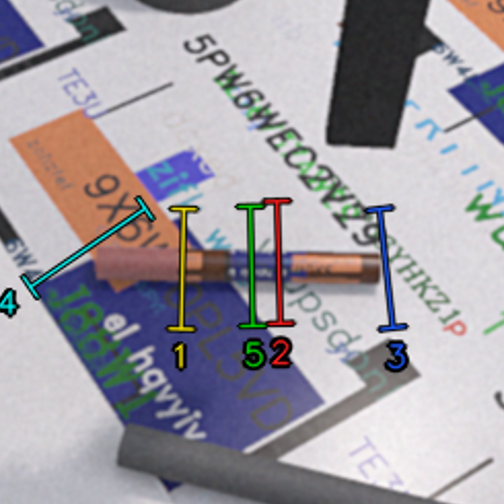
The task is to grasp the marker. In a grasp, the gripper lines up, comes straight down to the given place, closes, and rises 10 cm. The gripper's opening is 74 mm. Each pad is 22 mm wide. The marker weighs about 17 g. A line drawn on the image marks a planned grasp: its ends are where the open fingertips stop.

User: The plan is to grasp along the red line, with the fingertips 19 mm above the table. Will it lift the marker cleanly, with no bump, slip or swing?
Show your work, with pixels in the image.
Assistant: Open fingertips: (280, 323) and (277, 201)
Way in: clear.
Between the pads: nothing. They close 3 mm short of it.
Answer: No.
